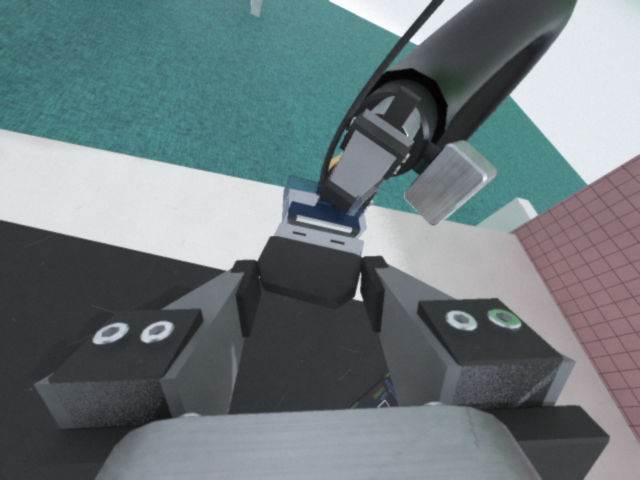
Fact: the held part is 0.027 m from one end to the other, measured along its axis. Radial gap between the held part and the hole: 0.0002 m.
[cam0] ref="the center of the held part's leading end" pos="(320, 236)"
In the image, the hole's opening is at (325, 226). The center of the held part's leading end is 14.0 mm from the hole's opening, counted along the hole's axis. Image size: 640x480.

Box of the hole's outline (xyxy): [286, 213, 361, 238]
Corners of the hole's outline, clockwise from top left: (291, 213), (361, 230), (354, 238), (286, 223)
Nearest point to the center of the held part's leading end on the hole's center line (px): (326, 252)
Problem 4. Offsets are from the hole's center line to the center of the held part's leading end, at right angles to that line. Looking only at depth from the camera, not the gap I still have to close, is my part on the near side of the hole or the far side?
It's on the near side.
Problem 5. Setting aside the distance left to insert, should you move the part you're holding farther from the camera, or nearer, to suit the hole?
Farther
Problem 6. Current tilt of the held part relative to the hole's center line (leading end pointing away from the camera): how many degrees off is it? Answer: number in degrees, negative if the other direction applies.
+1.6
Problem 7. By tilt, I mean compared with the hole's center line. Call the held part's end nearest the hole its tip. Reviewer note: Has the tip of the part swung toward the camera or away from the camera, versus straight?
The tip has swung 1.6° away from the camera.
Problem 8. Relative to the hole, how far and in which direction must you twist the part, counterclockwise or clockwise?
Twist it 23.3° clockwise.
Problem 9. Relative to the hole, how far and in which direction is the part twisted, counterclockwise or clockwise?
It's twisted 23.3° counterclockwise.
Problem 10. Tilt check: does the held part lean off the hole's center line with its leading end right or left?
Right
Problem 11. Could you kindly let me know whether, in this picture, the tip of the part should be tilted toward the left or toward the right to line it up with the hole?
The tip should be tilted toward the left.
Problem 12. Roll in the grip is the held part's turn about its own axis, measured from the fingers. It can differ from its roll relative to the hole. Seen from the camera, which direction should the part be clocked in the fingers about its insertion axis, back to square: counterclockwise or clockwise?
clockwise
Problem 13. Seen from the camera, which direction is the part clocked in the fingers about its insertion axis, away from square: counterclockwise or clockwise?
counterclockwise
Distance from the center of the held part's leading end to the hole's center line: 11.7 mm
